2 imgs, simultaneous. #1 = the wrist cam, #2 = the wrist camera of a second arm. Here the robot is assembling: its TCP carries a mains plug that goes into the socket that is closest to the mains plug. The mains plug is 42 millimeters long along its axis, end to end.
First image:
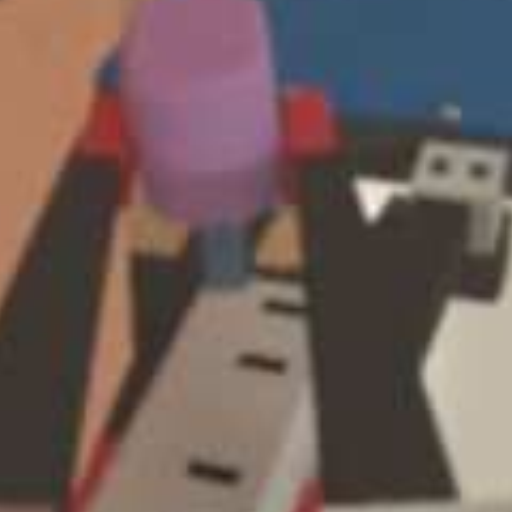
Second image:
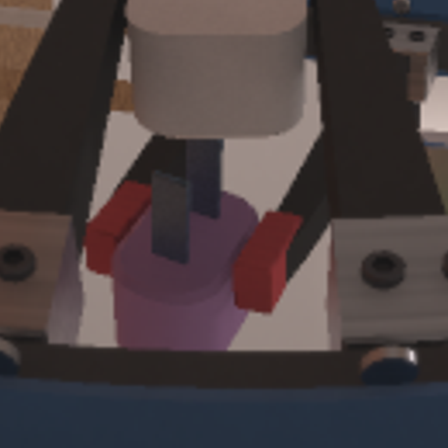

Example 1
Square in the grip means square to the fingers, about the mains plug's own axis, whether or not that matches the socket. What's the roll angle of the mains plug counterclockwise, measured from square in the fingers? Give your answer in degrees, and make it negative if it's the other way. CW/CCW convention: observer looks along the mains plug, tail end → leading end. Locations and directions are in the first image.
+4
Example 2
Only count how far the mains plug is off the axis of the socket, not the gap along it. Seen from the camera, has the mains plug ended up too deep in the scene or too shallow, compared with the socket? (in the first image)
Too deep
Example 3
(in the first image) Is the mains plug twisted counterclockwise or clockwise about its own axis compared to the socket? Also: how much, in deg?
23° counterclockwise
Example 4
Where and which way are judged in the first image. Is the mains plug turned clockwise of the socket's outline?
No.
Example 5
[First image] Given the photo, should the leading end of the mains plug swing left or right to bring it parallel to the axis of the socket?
left
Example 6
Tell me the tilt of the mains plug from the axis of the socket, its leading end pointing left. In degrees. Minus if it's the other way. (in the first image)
-2
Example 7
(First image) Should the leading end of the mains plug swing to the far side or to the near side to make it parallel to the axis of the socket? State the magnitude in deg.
2° to the far side
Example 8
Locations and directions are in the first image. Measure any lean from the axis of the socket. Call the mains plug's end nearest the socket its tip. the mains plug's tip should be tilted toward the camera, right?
no
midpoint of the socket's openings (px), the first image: (274,335)
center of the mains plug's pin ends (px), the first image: (227,264)
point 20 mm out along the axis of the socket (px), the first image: (266,240)
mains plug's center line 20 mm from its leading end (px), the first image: (211,160)
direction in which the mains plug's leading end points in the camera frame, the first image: [0.09, 0.90, 0.43]
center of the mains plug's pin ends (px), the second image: (188,154)
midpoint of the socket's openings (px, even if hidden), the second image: (238,91)
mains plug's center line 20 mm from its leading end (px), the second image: (187,240)
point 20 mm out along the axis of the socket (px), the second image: (239,183)
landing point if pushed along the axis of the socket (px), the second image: (185,104)
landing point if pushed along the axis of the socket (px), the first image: (232,311)
